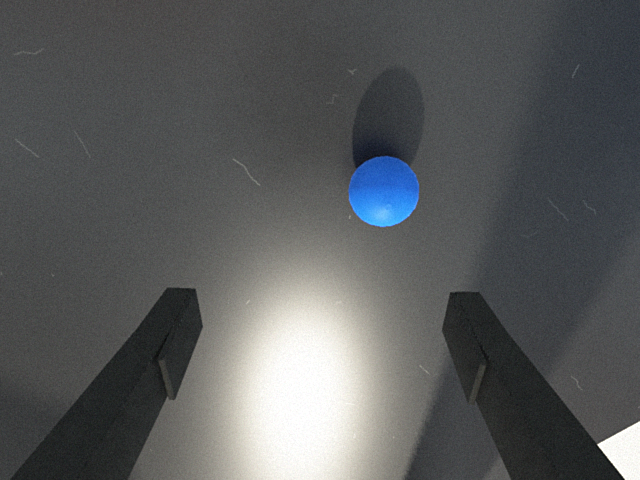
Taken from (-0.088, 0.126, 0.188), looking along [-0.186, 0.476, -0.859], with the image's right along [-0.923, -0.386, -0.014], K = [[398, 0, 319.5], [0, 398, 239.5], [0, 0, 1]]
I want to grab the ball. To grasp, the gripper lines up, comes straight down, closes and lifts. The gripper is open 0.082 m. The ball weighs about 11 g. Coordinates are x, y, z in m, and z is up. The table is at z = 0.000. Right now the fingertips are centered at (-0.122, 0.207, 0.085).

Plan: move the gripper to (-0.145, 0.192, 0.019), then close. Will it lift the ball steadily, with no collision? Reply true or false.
true

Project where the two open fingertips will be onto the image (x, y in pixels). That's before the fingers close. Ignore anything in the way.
(294, 207) and (468, 209)

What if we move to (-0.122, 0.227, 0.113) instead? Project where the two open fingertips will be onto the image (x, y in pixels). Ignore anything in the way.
(158, 416) and (432, 421)

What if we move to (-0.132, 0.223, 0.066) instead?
(230, 310) and (435, 313)

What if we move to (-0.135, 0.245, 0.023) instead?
(240, 288) and (397, 290)

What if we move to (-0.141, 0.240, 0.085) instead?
(229, 383) and (444, 386)

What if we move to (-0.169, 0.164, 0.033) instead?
(370, 186) and (566, 188)

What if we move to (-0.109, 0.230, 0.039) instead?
(188, 267) and (368, 269)

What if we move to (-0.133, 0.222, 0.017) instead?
(251, 246) and (413, 248)
